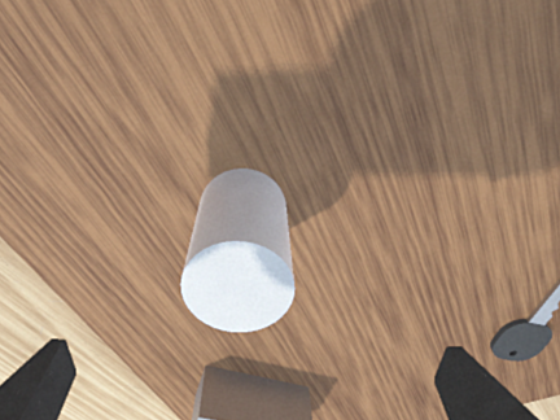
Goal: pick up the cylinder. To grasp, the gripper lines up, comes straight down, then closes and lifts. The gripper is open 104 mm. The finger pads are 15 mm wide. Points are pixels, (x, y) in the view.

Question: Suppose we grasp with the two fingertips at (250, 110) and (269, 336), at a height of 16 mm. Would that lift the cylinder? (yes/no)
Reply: yes
